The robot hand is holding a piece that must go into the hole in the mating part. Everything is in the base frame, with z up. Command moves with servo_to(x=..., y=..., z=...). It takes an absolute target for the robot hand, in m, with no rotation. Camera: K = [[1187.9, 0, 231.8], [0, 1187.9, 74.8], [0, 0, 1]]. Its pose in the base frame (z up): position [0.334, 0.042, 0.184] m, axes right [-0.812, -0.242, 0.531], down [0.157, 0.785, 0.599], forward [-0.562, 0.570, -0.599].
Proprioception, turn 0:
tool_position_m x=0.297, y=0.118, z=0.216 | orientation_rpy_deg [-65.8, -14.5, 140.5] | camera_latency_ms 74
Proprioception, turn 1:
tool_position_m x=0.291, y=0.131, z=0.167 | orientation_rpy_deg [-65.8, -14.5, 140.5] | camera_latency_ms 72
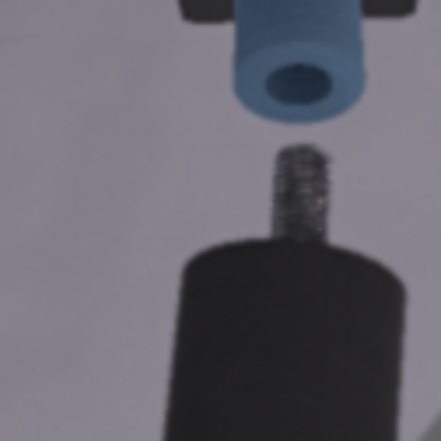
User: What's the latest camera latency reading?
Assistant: 72 ms

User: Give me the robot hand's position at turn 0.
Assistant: x=0.297, y=0.118, z=0.216

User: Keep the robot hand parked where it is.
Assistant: servo_to(x=0.291, y=0.131, z=0.167)

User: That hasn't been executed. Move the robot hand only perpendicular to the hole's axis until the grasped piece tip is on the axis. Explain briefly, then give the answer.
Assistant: Now at x=0.291, y=0.131, z=0.167
Move by x=0.000, y=0.001, z=0.000
x: 0.291 + 0.000 = 0.291
y: 0.131 + 0.001 = 0.132
z: 0.167 + 0.000 = 0.167
So: servo_to(x=0.291, y=0.132, z=0.167)
